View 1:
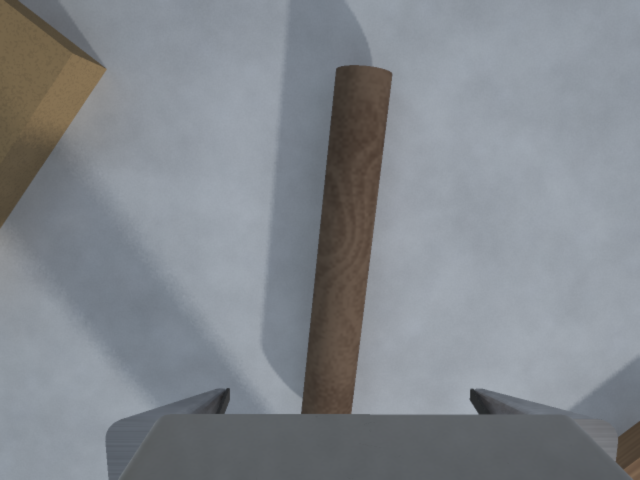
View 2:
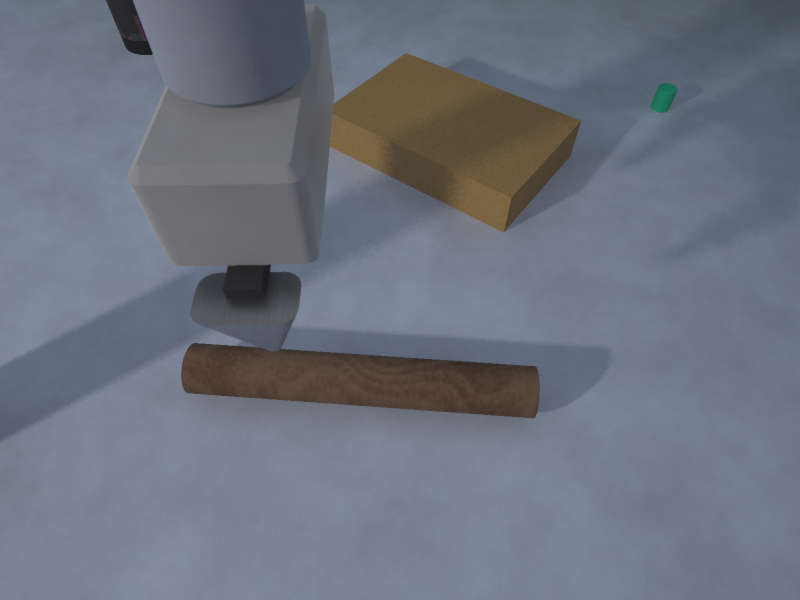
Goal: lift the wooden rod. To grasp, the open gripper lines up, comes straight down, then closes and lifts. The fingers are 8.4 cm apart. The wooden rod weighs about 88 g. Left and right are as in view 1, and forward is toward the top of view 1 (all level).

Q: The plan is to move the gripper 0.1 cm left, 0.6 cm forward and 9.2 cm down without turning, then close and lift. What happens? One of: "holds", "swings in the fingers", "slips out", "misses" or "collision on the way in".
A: slips out
